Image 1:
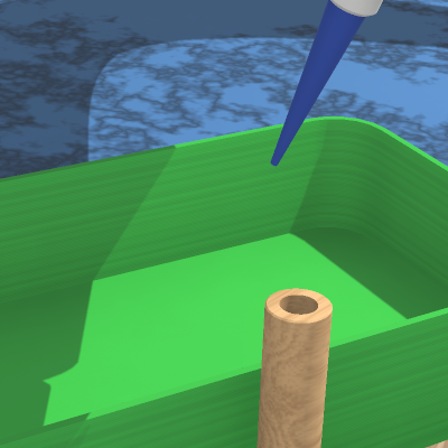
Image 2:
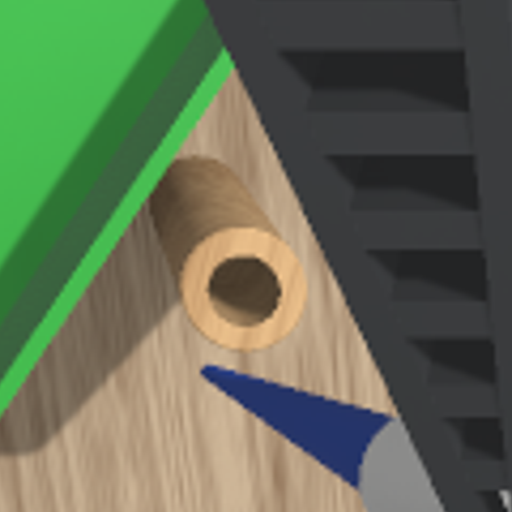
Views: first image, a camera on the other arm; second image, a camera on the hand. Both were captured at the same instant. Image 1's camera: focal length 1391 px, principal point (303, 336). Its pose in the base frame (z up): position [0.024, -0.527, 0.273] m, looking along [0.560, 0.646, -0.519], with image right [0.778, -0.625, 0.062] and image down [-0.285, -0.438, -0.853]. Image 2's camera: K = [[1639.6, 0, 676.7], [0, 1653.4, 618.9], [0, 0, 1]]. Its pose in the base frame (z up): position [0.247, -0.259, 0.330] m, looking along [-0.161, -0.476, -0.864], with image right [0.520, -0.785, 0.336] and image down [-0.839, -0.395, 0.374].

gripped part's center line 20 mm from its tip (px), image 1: (307, 93)
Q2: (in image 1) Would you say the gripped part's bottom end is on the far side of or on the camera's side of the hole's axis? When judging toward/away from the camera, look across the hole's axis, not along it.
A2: far side
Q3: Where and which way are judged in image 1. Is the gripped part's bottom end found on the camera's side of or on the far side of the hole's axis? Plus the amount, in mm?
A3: 1.2 mm to the far side
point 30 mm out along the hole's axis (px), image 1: (306, 194)
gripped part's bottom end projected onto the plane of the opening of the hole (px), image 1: (266, 300)
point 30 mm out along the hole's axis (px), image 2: (271, 342)
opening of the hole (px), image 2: (244, 291)
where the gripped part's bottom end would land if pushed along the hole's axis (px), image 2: (184, 304)
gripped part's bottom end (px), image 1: (274, 163)
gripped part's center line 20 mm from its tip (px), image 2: (292, 412)
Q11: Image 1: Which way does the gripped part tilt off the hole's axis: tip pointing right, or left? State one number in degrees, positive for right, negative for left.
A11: -19.2
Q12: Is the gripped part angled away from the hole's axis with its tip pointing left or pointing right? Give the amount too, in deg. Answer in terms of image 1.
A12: 19.2 degrees left
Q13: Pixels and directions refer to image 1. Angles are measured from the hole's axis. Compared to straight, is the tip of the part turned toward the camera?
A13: No
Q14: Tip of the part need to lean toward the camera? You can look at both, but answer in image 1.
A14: Yes
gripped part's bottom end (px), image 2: (208, 372)
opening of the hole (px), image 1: (298, 304)
